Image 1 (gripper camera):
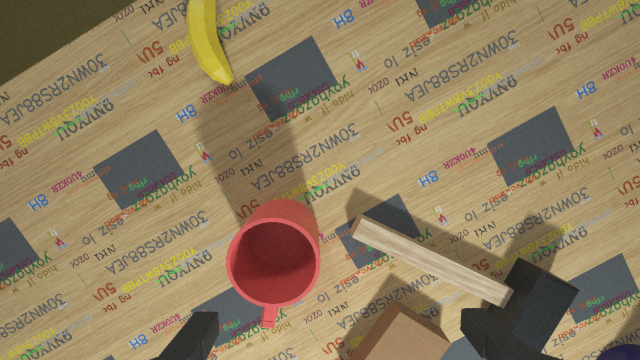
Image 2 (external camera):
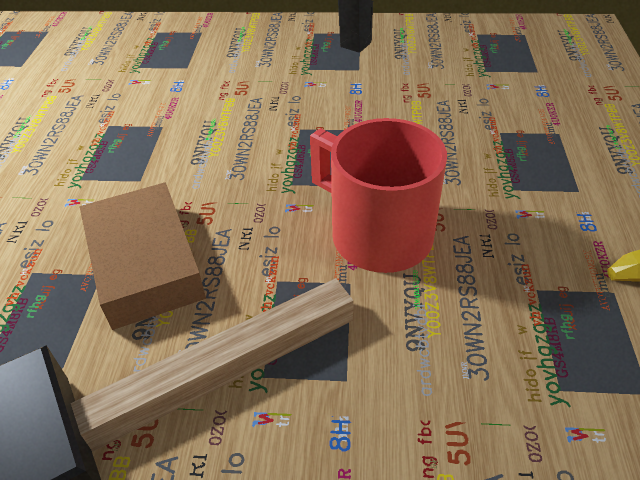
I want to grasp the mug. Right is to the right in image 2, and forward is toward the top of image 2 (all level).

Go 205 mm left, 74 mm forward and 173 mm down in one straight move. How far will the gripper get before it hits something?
All the way
